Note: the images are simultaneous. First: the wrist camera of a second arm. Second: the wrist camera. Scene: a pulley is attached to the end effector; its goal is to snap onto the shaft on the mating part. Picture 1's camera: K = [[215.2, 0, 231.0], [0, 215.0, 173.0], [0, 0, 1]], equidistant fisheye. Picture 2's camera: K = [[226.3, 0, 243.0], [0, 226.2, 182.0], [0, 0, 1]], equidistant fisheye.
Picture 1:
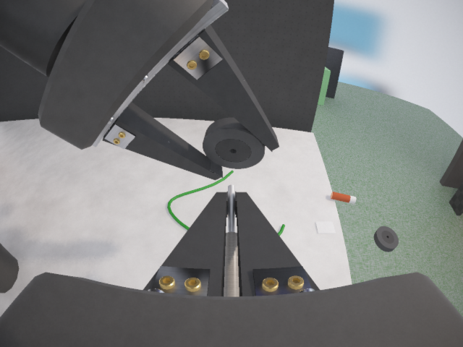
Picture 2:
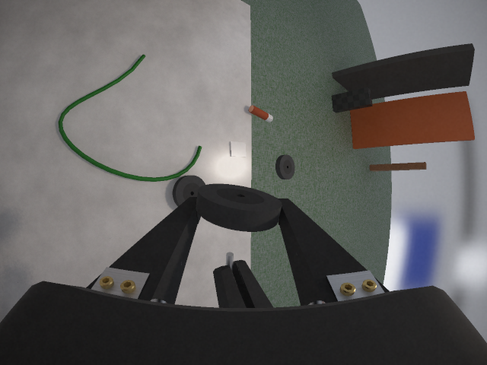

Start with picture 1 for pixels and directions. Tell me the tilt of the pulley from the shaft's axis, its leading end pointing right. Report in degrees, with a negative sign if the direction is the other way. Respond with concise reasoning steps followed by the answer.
Leading end at (233, 151)
10 mm back along its center line: (234, 141)
If it were straight, that would be at (233, 141)
The difference has a component of 1.6 px right
At about 1.24 px/mm, that's 1.6 / 1.24 = 1.3 mm
Its rear end leans asin(1.3 / 10) = 7° that way, so its leading end points left
Answer: -7
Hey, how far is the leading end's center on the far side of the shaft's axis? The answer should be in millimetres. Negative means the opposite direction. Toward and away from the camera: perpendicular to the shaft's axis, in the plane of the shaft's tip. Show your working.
Picture 1: leading end at (233, 151), shaft at (231, 186)
Picture 2: leading end at (237, 213), shaft at (229, 254)
Let g be the gap along the axis, d the offset away from picture 1's camera, and s the offset to the right in picture 1
s ≈ 1.3 mm
In picture 1 it looks 27.3 mm out along the axis: 0.85 g - 0.52 d = 27.3
In picture 2 it looks 24.0 mm out along the axis: 0.82 g + 0.45 d + 0.36 s = 24.0
Solving: g = 30.3 mm, d = -2.9 mm
Answer: -2.9
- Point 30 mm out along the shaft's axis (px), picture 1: (231, 153)
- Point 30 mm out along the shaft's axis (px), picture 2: (232, 213)
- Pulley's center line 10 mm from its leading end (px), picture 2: (239, 198)
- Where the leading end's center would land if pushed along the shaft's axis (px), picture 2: (234, 255)
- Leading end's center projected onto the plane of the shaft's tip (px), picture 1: (233, 184)
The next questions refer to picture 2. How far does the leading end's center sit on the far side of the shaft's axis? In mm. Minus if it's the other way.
-1.3
